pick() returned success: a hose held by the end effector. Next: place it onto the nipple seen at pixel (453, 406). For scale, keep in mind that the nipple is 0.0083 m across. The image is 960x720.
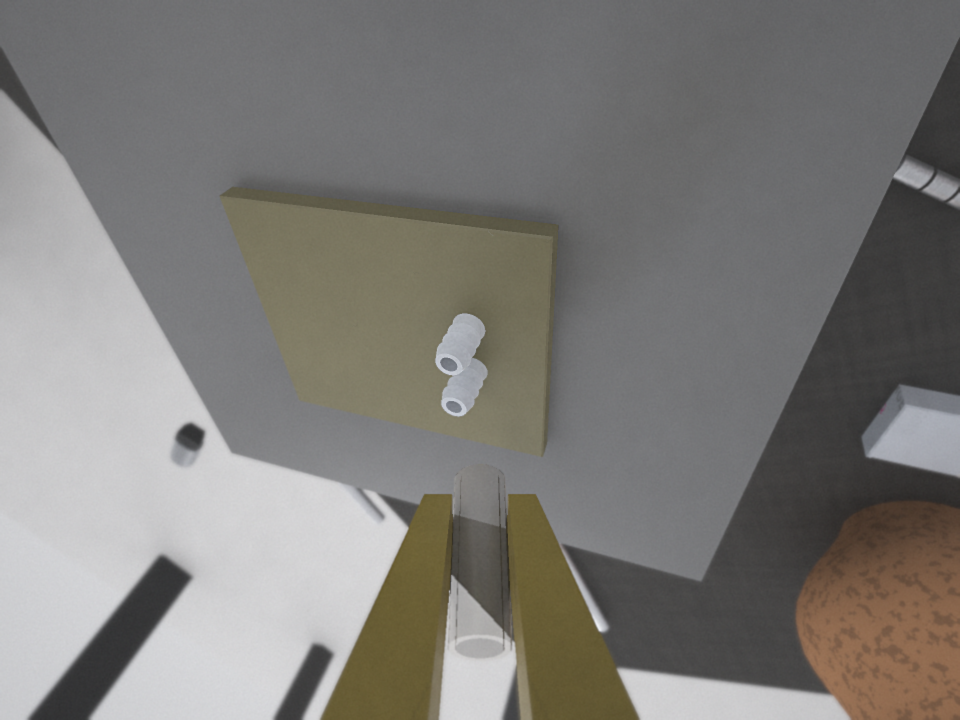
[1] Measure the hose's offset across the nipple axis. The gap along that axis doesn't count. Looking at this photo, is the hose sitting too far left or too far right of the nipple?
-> It's sitting too far right.

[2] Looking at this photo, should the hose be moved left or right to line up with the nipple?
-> It should be moved left.

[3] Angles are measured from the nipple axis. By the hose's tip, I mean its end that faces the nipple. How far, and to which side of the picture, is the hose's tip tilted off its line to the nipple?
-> 17° to the left

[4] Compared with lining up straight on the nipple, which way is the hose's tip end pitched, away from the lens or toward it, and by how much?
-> Away from the lens, 7°

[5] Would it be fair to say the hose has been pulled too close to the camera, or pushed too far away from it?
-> pushed

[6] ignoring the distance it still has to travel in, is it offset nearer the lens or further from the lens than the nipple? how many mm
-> further from the lens, 2.0 mm
